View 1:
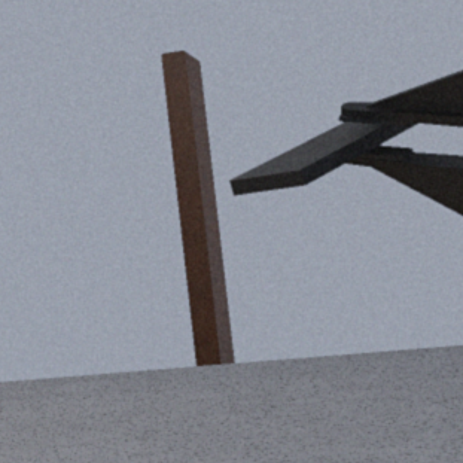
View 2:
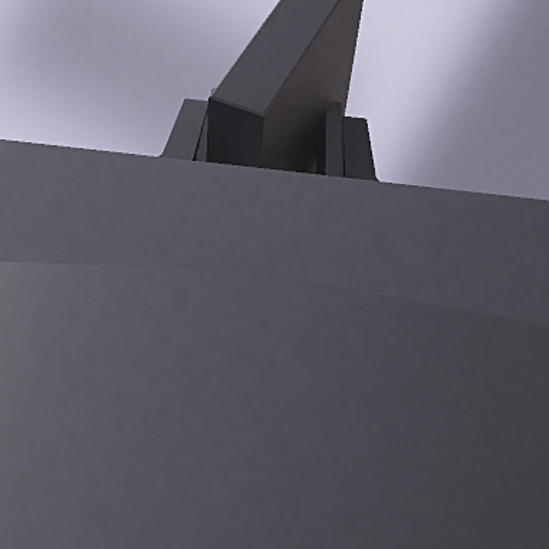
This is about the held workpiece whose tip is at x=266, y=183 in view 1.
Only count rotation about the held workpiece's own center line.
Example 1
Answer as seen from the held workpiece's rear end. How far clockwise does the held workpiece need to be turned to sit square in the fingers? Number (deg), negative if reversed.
-19
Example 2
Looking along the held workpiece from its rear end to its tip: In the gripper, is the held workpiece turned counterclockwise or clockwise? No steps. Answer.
Clockwise
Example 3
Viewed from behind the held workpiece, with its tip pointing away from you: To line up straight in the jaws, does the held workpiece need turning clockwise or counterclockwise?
Counterclockwise
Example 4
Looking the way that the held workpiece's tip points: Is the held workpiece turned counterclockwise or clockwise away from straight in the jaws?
Clockwise
